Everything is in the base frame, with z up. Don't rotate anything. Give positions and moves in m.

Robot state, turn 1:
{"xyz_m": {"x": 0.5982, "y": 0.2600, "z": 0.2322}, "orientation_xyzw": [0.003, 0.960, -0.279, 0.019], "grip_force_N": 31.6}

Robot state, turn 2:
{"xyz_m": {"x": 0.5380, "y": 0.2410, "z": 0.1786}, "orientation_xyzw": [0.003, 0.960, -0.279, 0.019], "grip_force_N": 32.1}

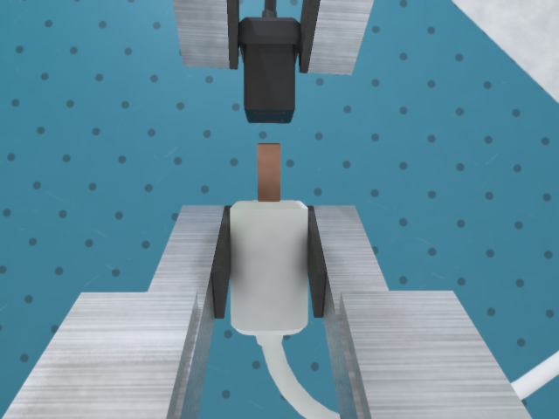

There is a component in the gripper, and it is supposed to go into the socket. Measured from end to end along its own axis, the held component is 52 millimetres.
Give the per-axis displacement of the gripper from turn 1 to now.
{"x": -0.0602, "y": -0.0190, "z": -0.0536}
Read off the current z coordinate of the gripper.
0.1786 m
